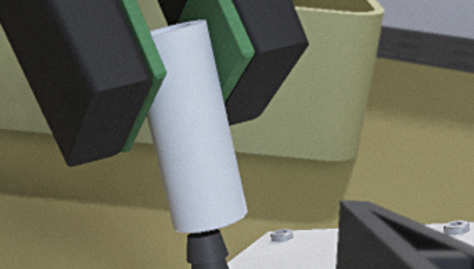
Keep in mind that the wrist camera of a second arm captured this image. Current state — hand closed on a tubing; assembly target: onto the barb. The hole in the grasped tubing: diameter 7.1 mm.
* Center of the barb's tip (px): (203, 233)
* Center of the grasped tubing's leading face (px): (210, 220)
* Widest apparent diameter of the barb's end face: 33 px
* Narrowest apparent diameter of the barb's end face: 8 px
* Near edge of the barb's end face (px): (204, 237)
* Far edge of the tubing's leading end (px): (208, 211)
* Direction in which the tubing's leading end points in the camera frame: [0.24, 0.93, 0.27]
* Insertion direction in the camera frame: [0.19, 0.95, 0.26]
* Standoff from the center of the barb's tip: 1.7 mm
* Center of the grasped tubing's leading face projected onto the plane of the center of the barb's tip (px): (212, 231)
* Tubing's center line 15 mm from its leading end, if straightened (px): (193, 125)
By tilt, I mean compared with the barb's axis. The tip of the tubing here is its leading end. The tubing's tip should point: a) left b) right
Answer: a
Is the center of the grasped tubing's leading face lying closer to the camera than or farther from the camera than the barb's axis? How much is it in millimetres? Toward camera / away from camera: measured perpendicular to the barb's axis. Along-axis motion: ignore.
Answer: 0.5 mm farther
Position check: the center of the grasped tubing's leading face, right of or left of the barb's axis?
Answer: Right
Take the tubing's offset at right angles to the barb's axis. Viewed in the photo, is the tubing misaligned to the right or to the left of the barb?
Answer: Right
